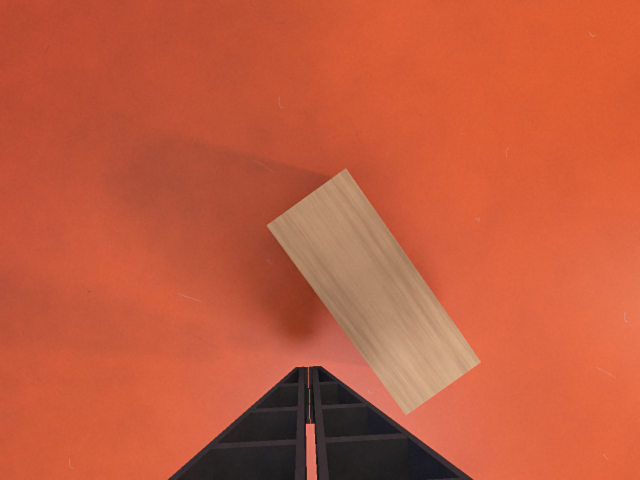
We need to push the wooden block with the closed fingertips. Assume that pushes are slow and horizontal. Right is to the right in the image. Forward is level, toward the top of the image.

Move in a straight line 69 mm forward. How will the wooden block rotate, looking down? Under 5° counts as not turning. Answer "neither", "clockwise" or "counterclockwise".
clockwise

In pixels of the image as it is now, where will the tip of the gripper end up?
(308, 224)

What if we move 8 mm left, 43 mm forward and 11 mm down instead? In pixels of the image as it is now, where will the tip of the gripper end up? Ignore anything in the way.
(290, 280)
